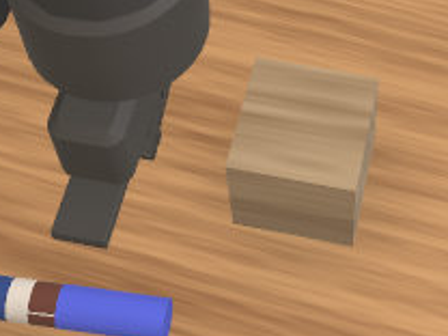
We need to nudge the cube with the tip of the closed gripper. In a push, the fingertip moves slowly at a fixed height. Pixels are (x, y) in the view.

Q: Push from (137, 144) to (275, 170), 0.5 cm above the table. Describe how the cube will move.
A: It slides along with almost no turn.
